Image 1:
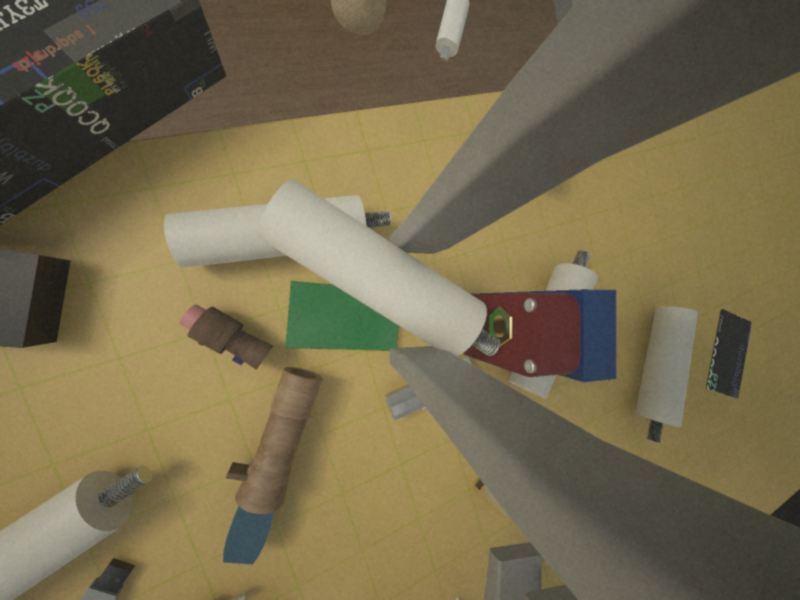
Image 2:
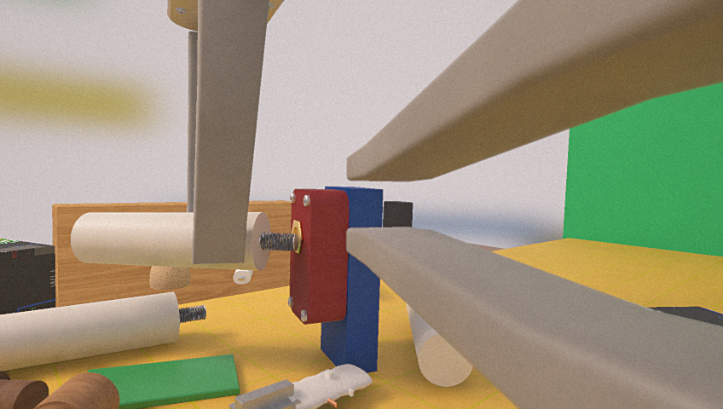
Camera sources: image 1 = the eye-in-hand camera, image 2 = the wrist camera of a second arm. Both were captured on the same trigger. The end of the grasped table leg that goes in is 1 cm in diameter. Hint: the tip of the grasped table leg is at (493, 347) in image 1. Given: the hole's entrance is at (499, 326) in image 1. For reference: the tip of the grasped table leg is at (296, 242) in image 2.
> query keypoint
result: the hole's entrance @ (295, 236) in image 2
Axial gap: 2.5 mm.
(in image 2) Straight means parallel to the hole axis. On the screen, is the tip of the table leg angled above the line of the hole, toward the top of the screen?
No
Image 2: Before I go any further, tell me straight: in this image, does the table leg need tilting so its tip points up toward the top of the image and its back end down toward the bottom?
Yes
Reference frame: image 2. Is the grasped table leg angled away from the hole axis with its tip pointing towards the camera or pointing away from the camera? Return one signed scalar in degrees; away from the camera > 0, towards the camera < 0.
-31.2
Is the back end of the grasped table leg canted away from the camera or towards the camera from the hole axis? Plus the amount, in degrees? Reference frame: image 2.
Away, 31.2 degrees
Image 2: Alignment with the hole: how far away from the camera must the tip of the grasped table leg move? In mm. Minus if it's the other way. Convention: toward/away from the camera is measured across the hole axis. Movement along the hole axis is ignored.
10.4
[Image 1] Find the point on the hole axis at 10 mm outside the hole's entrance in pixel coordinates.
(481, 326)
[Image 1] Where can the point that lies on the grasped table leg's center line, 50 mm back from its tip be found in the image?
(412, 295)
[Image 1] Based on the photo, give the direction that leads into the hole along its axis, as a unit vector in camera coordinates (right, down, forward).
[0.96, 0.00, 0.29]
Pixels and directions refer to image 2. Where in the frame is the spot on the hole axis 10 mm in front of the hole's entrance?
(277, 237)
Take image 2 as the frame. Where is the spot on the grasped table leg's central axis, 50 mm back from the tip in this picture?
(207, 240)
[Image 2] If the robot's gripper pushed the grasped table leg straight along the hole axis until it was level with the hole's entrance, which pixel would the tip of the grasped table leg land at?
(301, 241)
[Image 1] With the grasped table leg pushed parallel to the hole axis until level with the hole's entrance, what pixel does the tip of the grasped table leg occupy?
(497, 347)
